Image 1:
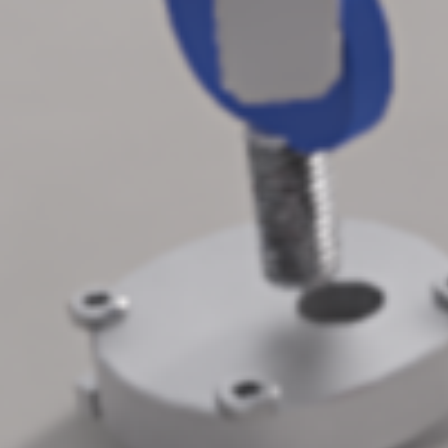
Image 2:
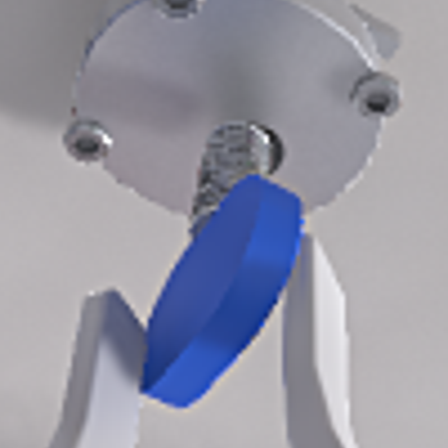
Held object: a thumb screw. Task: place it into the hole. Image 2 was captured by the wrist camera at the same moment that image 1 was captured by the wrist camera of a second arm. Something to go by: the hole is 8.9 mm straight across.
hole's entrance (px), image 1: [340, 302]
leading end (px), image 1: [301, 269]
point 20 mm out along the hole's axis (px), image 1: [328, 102]
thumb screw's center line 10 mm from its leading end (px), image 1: [291, 174]
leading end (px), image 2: [238, 147]
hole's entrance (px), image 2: [248, 152]
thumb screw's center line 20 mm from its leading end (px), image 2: [219, 263]
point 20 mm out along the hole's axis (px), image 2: [242, 265]
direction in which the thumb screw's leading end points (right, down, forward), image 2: [0.17, -0.72, 0.68]
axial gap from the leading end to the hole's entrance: 3.6 mm
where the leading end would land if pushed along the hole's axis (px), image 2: [239, 129]
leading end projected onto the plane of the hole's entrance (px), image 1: [303, 303]
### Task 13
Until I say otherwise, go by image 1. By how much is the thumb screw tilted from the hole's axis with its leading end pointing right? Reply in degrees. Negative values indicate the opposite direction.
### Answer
1
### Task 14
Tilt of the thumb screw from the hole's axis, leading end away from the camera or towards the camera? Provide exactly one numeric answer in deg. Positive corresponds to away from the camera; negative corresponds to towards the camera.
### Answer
3
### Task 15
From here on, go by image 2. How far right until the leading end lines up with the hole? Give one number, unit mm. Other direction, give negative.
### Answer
1.1
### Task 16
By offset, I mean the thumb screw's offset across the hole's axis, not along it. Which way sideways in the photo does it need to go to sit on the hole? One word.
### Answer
right
